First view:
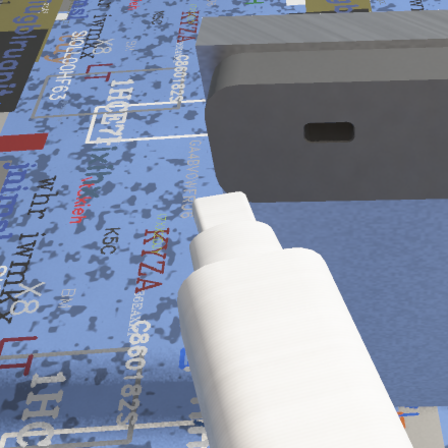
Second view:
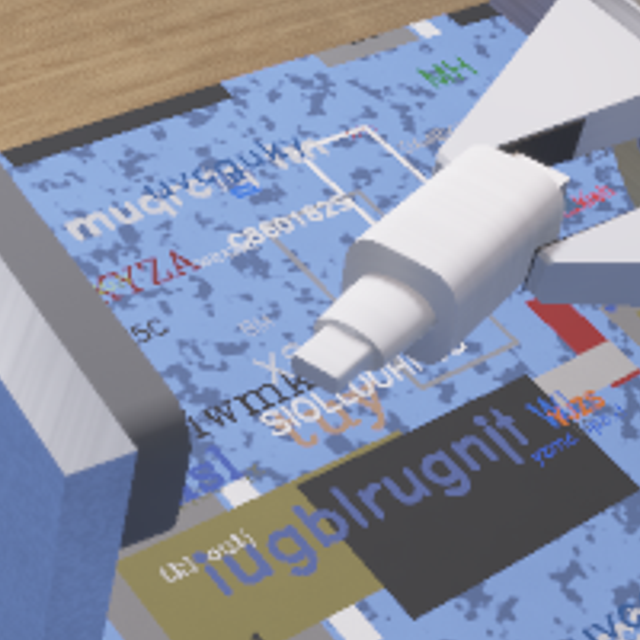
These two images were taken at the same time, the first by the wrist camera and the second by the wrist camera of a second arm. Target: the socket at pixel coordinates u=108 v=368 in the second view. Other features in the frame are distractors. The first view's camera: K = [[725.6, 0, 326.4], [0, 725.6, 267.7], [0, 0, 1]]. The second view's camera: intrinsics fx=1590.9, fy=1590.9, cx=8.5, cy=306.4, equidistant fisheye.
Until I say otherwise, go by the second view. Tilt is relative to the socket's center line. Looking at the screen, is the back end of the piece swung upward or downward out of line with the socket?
upward
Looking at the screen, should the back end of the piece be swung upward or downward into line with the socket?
downward
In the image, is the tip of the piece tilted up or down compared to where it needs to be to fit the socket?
down
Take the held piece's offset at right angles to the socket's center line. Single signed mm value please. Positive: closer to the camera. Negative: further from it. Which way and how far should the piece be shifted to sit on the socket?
-12.7
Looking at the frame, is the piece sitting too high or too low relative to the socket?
Too low
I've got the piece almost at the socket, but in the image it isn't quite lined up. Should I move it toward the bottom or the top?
top
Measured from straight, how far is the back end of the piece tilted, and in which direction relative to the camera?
11.6°, away from the camera
